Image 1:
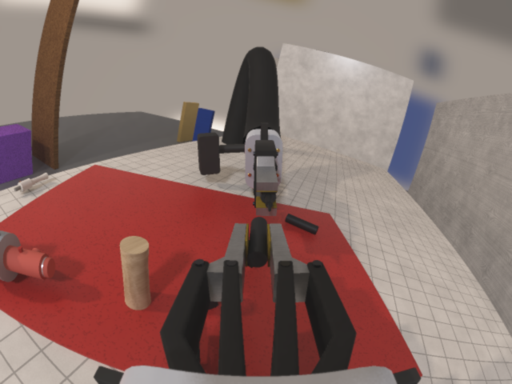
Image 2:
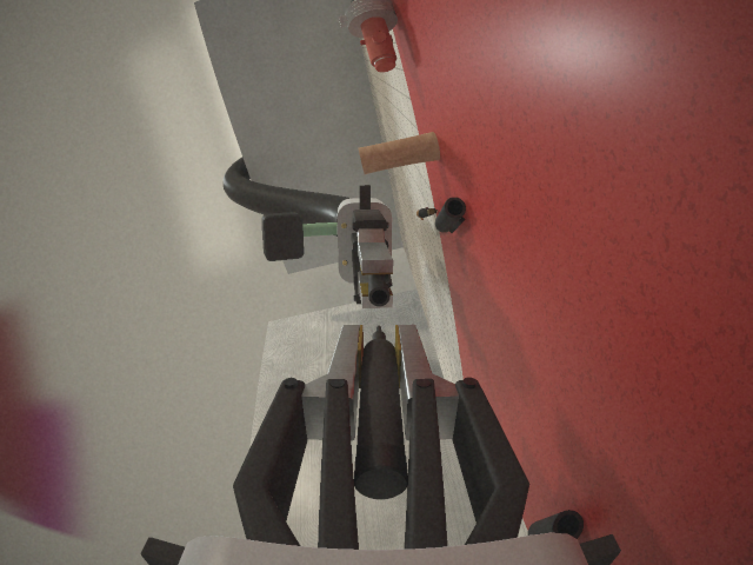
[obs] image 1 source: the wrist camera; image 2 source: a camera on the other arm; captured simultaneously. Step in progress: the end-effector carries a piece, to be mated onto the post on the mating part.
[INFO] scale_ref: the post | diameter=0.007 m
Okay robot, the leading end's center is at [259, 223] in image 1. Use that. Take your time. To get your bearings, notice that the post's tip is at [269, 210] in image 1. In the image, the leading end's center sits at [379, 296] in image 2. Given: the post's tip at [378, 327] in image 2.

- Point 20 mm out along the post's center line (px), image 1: [270, 223]
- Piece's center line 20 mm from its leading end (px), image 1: [258, 238]
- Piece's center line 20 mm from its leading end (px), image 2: [378, 284]
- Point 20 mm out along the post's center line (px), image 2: [378, 311]
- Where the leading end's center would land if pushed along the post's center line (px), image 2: [379, 311]
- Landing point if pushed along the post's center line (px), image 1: [259, 210]

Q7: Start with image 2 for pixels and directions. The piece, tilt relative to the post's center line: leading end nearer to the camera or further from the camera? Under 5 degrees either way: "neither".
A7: neither

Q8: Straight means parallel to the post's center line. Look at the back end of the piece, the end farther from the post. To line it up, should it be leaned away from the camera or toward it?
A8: Away

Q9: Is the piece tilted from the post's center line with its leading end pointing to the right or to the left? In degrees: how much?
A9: Right, 1 degree

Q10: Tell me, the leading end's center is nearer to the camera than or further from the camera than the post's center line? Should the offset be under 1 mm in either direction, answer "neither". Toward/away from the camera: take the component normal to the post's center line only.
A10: Nearer

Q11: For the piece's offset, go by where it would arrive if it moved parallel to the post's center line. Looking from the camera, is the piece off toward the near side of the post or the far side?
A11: Near side
